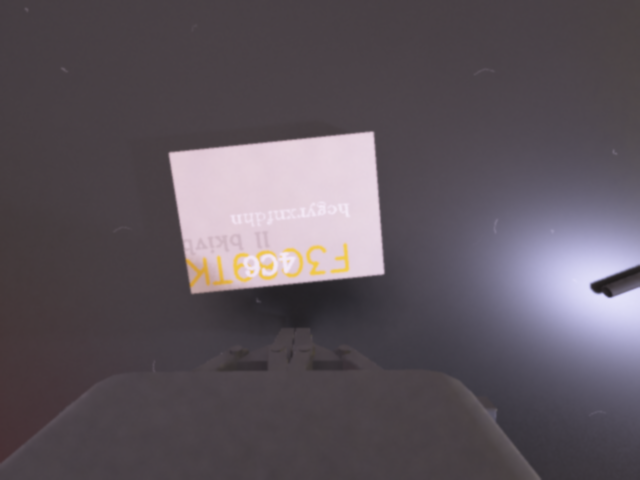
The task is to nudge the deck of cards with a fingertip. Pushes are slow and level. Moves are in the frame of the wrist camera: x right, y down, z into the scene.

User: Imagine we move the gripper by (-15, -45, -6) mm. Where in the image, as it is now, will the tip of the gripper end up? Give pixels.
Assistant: (260, 239)

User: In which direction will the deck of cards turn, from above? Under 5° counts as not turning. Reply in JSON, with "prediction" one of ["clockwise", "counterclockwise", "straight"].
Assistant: {"prediction": "clockwise"}
